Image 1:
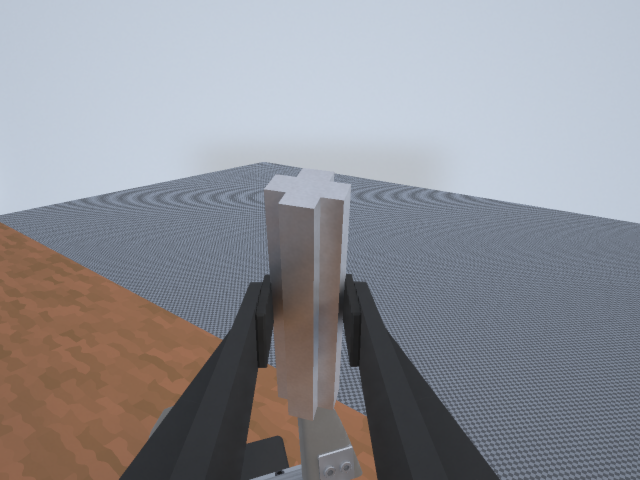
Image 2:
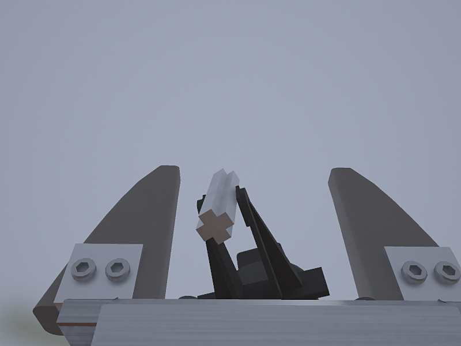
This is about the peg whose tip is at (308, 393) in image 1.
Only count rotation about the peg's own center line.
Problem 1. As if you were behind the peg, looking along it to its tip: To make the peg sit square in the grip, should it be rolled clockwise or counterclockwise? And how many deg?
Counterclockwise, 16°

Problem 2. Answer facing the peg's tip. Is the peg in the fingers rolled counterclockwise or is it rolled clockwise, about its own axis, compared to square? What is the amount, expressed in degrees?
Counterclockwise, 16°

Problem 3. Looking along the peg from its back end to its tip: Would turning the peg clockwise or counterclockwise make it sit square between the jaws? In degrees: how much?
Counterclockwise, 16°

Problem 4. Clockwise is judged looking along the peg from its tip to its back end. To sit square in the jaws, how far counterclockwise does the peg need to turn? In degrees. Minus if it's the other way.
-16
